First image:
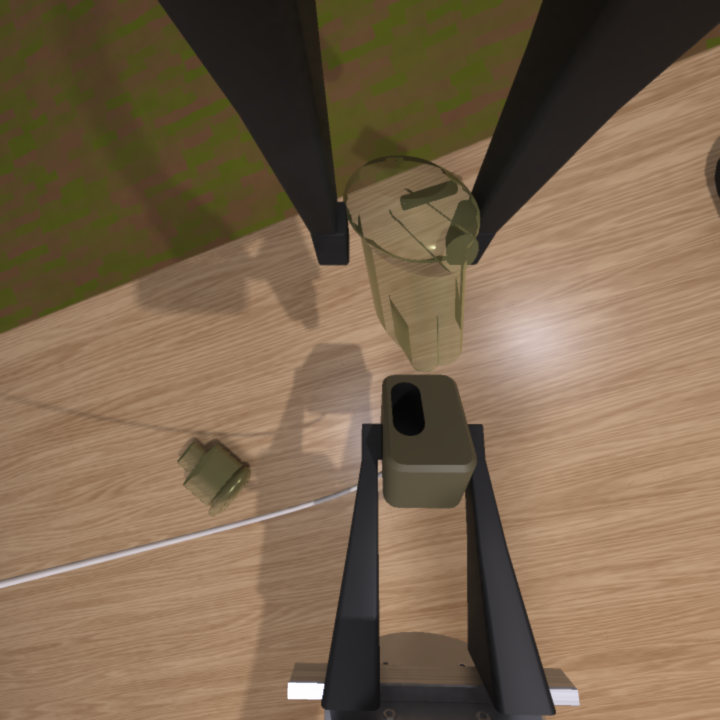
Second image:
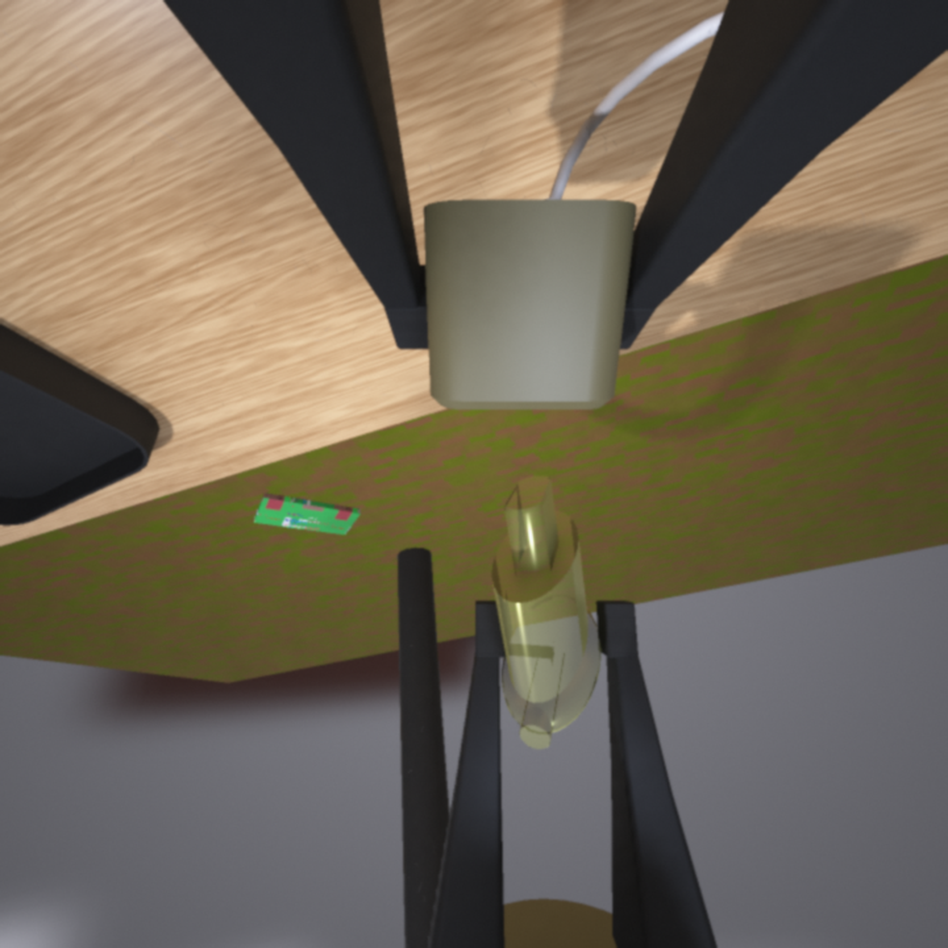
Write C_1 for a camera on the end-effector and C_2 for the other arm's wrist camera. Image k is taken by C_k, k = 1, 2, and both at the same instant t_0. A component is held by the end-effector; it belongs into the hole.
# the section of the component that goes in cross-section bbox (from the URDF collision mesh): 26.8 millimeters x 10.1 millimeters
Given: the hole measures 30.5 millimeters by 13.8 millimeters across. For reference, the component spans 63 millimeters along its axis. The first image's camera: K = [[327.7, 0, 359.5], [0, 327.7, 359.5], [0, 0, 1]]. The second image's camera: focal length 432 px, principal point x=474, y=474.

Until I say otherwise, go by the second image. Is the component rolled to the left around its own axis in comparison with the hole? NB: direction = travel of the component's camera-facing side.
yes

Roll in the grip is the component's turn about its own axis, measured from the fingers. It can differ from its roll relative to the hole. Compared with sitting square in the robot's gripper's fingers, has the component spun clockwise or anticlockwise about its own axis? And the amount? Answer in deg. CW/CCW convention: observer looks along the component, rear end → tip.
18 deg anticlockwise

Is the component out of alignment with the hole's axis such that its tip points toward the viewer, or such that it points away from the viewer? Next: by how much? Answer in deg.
2 deg away

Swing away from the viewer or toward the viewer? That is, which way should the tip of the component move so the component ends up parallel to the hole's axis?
toward

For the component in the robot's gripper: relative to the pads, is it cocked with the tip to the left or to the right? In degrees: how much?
10 deg left

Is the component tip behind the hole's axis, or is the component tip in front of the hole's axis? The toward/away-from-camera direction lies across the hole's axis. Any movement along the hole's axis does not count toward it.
behind

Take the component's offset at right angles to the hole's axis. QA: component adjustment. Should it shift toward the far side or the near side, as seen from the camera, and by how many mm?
Near side, 4 mm

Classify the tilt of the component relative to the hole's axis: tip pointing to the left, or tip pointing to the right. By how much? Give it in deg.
10 deg left

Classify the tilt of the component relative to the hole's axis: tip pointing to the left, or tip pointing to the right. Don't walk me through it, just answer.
left
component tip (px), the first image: x=416, y=349
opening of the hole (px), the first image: x=407, y=407
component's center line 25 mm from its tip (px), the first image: x=411, y=297
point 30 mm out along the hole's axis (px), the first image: x=413, y=357
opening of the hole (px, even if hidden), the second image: x=541, y=384
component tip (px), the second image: x=528, y=491
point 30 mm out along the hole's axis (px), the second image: x=535, y=494
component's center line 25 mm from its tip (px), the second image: x=539, y=568
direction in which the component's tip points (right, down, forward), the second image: [-0.17, -0.94, -0.29]
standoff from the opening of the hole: 31 mm
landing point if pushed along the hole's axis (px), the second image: x=534, y=381
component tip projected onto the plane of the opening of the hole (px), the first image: x=409, y=400

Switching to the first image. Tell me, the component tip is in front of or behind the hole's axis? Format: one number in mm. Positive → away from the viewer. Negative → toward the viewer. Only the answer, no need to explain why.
4

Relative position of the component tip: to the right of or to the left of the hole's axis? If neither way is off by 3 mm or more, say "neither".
neither
